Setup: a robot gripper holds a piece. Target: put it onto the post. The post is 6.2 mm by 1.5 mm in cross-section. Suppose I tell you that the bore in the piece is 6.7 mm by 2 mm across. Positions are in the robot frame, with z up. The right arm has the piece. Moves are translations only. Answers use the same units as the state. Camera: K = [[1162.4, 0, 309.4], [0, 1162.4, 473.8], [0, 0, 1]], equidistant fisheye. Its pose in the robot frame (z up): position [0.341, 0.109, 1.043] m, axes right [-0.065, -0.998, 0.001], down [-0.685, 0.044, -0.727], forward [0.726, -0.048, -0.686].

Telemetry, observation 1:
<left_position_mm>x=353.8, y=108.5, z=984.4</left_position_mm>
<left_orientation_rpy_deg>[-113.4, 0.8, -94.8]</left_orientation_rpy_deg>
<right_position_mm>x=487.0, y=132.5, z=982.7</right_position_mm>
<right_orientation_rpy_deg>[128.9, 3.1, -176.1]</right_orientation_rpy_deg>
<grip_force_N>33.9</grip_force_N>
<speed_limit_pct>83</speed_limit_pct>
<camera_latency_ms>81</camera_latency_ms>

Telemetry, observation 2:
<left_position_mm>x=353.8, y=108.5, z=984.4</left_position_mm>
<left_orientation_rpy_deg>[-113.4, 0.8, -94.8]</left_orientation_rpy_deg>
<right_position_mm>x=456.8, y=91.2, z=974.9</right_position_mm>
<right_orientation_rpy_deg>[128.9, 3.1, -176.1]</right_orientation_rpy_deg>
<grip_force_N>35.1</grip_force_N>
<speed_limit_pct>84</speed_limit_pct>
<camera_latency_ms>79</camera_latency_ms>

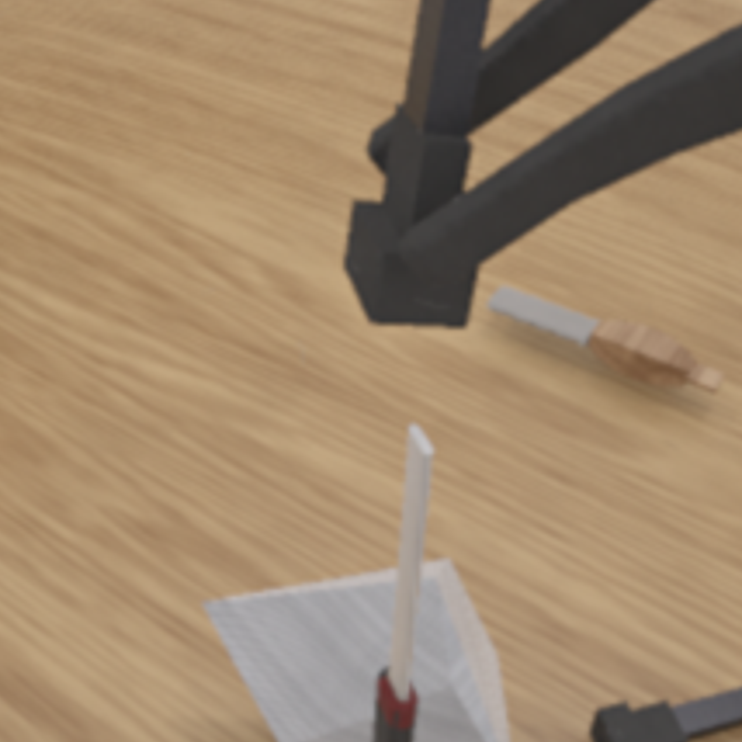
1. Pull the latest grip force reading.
35.1 N

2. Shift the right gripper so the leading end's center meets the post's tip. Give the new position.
x=457.7, y=87.3, z=950.9

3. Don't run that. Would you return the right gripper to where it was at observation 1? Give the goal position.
x=487.0, y=132.5, z=982.7

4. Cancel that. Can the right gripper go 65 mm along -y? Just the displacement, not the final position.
x=0.0, y=-65.0, z=0.0
